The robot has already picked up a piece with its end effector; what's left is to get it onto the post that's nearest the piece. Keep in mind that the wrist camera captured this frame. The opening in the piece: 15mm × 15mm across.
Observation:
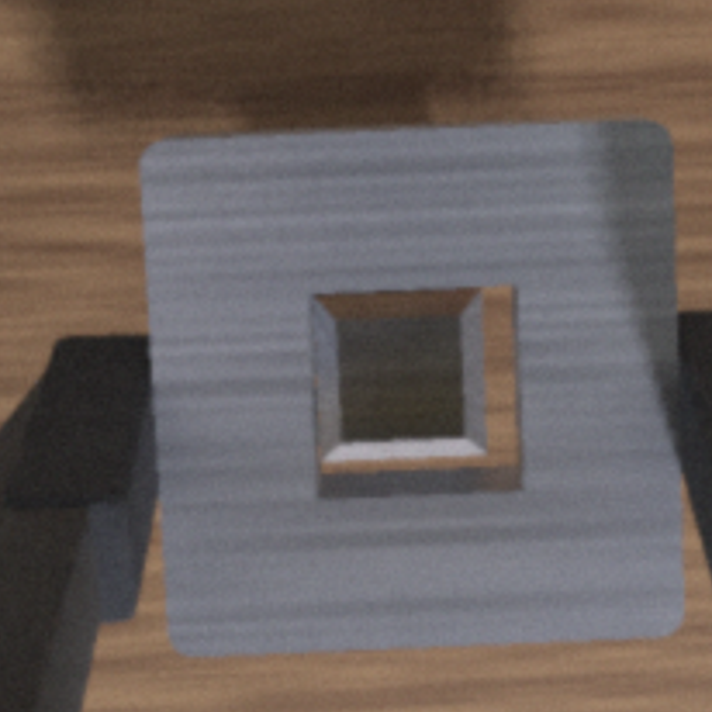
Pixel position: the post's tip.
[400, 379]
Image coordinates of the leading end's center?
[415, 372]
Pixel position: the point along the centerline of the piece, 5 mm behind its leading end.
[415, 383]
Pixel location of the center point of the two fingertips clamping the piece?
[415, 377]
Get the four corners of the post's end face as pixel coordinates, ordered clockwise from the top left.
[335, 320], [460, 315], [465, 438], [341, 443]
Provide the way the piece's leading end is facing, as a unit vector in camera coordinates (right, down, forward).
[-0.01, -0.14, 0.99]
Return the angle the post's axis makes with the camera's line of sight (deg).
10
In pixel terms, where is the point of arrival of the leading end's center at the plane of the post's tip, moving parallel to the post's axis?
[415, 368]
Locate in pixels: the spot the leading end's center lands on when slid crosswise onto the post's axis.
[400, 383]
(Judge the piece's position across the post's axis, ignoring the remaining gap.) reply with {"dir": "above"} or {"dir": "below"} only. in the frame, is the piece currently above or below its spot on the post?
{"dir": "above"}
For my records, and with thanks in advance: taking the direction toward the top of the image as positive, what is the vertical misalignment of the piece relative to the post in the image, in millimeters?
+0.9 mm
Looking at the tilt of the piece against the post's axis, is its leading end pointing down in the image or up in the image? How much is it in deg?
0°
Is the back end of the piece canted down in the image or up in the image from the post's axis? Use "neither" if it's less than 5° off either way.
neither
